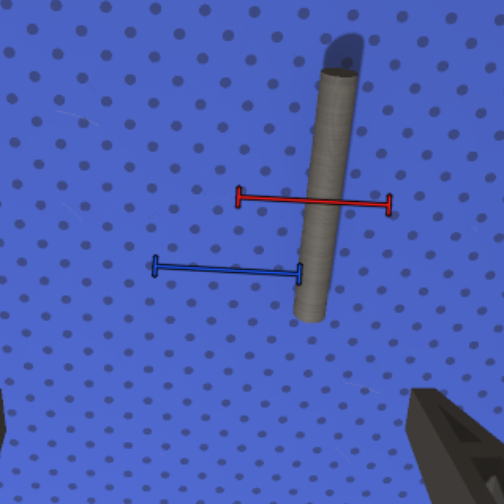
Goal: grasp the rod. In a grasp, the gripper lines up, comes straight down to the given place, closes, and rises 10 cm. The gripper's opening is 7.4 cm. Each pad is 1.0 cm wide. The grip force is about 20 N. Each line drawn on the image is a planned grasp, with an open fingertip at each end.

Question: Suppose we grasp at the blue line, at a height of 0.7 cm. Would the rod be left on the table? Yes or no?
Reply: Yes
